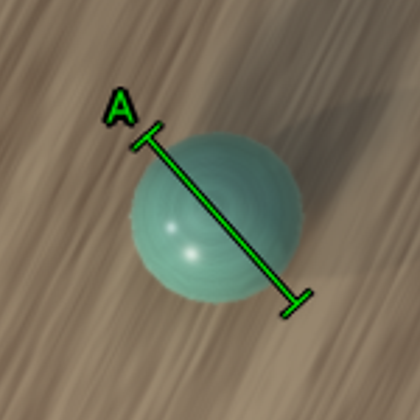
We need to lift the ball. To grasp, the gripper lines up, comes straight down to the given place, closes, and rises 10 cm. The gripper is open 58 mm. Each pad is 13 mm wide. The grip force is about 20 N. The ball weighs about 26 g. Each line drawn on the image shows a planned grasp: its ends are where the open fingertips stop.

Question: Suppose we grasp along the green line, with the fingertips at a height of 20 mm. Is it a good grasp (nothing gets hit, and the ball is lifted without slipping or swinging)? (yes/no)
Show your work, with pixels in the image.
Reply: Open fingertips: [146, 136] and [296, 304]
Way in: clear.
The fingers overlap it by 23 mm from their tips.
Width at the pads: 43 mm
Once gripped, the pads press on it head-on.
Weight: about 26 g
Center of mass: [217, 217], 1 mm horizontally from the middle of where it's gripped
The pads can hold that.
Answer: yes
